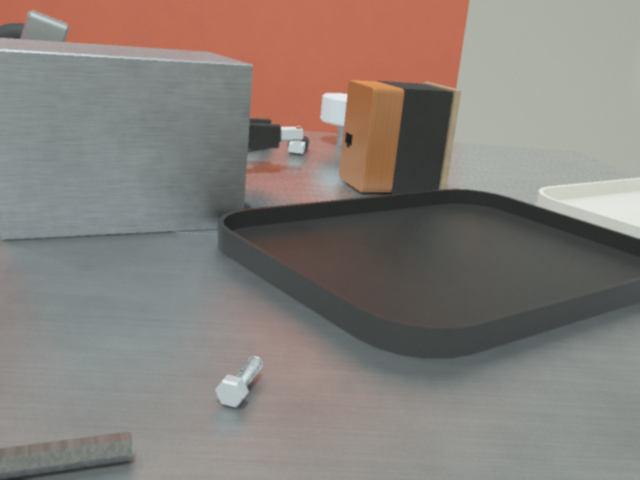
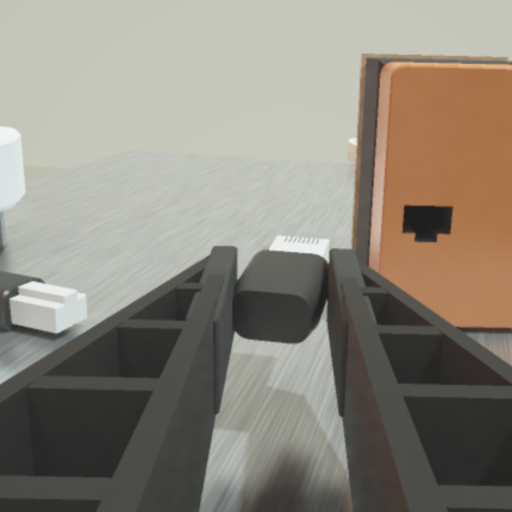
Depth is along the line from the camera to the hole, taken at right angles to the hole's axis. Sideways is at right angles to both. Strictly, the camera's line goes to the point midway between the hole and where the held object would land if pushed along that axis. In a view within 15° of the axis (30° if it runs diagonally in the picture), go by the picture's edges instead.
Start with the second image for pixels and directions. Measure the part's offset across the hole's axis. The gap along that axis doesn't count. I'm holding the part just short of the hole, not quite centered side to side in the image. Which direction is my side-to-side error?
Leftward.
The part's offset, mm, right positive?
-29.8 mm
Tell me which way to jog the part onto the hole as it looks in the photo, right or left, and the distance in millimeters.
Right, 29.8 millimeters
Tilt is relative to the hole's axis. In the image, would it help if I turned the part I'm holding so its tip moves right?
No
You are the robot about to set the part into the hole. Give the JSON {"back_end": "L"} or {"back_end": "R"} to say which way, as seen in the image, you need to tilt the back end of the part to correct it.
{"back_end": "R"}
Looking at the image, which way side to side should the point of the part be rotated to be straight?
Left
